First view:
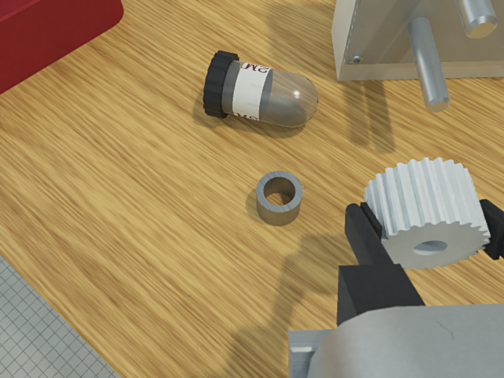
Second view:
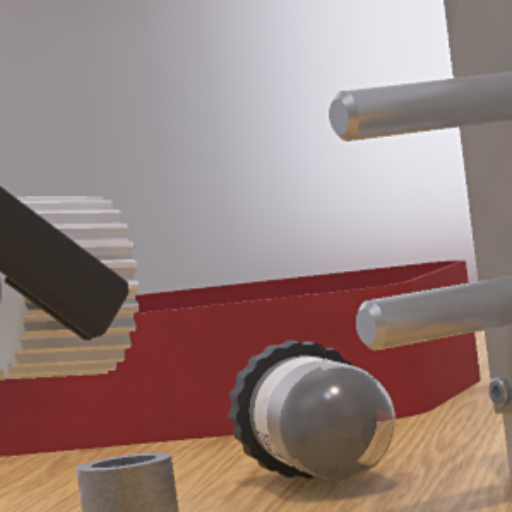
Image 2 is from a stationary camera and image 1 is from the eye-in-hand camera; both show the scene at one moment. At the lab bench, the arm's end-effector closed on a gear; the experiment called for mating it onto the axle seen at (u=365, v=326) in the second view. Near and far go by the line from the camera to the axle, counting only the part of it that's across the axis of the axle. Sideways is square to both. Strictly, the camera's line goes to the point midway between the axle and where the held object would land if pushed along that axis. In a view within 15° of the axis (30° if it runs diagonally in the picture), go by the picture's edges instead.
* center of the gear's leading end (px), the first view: (415, 188)
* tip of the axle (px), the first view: (438, 107)
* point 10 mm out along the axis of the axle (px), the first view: (443, 126)
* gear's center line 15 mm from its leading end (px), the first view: (424, 225)
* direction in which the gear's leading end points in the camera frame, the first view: [0.00, -0.83, 0.55]
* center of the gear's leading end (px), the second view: (99, 284)
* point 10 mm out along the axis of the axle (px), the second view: (324, 334)
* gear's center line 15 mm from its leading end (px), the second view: (30, 287)
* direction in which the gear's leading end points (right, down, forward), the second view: [0.84, -0.05, 0.54]
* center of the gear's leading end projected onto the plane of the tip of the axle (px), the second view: (297, 253)
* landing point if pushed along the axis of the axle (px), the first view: (394, 84)
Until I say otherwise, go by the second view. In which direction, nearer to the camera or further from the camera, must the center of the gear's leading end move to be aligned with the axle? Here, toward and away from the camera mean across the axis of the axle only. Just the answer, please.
nearer
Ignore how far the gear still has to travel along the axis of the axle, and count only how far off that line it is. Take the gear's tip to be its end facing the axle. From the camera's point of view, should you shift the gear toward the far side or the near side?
The near side
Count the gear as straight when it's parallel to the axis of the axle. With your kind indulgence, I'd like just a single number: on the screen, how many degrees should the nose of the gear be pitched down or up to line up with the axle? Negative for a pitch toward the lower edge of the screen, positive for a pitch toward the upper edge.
+6.5°
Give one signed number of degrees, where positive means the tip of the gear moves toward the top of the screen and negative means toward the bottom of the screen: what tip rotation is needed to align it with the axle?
6.5
